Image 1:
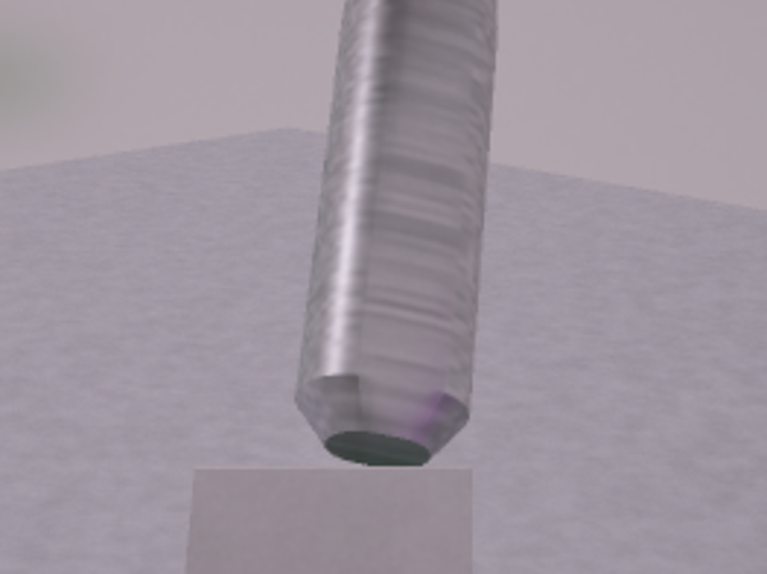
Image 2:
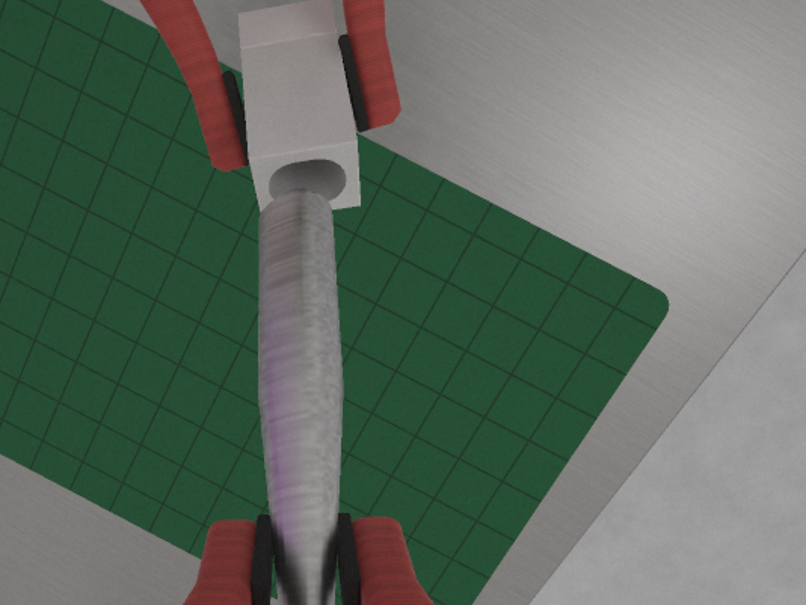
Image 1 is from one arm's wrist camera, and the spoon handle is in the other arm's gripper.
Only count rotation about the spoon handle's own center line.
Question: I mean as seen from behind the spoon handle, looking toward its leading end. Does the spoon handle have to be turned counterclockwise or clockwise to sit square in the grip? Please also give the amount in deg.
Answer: Clockwise, 27°

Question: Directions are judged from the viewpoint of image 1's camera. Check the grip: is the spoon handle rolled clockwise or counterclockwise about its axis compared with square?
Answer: Clockwise

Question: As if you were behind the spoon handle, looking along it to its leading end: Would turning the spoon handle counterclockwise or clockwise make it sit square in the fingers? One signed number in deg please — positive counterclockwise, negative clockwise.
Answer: -27

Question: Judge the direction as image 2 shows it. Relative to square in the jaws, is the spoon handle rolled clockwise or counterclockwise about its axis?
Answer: Counterclockwise
